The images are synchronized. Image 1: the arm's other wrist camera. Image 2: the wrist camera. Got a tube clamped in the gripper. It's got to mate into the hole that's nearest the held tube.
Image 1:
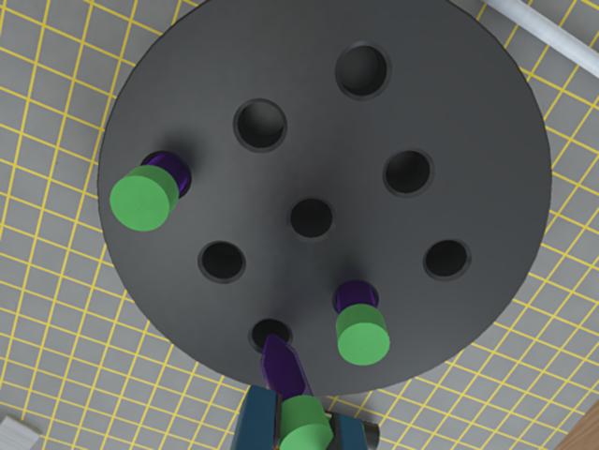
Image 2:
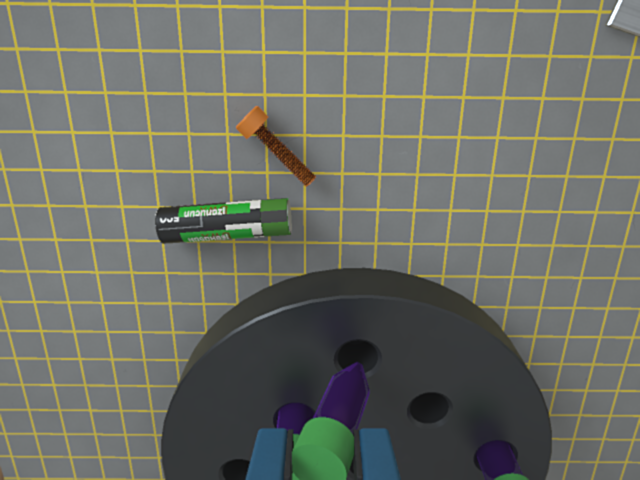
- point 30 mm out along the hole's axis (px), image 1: (264, 387)
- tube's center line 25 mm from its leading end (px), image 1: (286, 382)
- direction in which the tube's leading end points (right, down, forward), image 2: [0.30, -0.37, 0.88]
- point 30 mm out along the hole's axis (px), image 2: (363, 412)
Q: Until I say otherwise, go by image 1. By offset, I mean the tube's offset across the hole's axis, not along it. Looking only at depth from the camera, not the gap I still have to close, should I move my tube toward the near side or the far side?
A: Toward the far side.
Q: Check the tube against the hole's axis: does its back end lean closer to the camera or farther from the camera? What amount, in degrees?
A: 4° farther
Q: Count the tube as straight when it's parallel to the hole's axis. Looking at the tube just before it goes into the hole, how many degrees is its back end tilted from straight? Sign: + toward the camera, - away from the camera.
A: -4°
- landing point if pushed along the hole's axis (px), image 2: (357, 363)
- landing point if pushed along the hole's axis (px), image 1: (271, 334)
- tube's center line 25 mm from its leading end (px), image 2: (341, 409)
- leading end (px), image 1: (271, 337)
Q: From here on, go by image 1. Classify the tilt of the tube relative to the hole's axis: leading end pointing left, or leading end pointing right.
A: left
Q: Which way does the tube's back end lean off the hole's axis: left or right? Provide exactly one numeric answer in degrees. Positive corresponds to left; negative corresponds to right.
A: -17
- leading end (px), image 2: (358, 366)
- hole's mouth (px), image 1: (270, 337)
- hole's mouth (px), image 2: (357, 359)
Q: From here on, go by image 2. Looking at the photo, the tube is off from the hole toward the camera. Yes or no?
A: No
